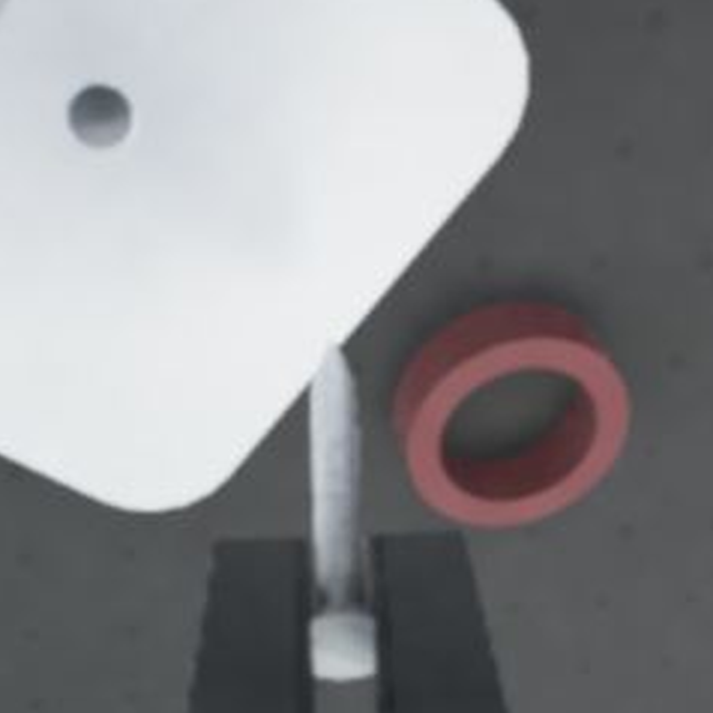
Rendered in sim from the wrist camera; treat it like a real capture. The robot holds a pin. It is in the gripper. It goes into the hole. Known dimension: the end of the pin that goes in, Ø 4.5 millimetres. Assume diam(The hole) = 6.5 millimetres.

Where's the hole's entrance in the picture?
[100, 118]

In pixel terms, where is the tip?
[331, 341]

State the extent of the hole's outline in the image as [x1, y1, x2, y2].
[67, 85, 134, 151]

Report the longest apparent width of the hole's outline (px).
68

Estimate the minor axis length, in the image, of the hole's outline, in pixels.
64

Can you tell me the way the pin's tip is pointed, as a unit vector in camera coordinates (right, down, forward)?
[-0.03, -0.82, 0.57]

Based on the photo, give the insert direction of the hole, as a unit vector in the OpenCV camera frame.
[-0.17, -0.70, 0.70]

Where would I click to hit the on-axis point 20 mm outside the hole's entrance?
[112, 216]

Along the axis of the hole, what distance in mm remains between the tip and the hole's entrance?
9.8 mm

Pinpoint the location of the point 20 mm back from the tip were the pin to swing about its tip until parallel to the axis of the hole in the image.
[366, 454]

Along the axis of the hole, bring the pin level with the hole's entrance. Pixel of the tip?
[316, 293]

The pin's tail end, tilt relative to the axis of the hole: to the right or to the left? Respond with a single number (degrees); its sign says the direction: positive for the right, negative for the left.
-9

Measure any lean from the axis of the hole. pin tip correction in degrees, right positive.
-9

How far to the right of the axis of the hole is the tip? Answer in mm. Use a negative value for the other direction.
17.7

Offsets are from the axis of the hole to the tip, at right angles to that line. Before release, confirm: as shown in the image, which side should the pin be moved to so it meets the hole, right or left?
Left

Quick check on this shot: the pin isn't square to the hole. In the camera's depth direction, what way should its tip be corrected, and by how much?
Away from the camera, 9°

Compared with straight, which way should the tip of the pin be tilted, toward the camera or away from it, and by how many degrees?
Away from the camera, 9°

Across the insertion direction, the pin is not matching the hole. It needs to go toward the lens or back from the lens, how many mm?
Toward the lens, 24.3 mm.

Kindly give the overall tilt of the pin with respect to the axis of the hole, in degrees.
13
